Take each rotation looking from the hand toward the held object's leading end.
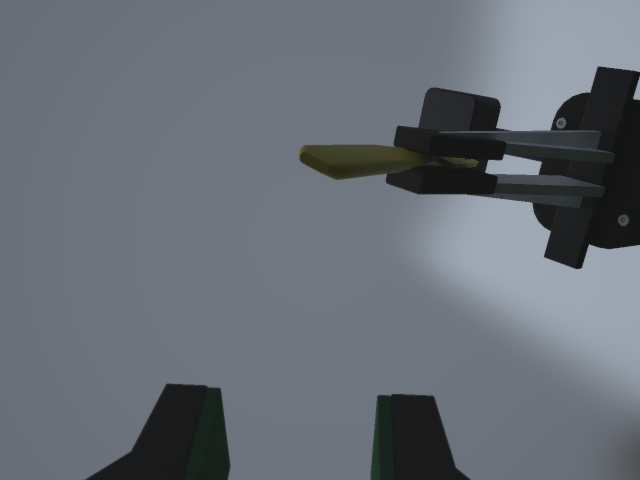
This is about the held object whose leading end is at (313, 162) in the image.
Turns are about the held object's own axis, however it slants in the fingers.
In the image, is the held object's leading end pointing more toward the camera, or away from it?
Toward
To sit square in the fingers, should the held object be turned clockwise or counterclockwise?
Clockwise
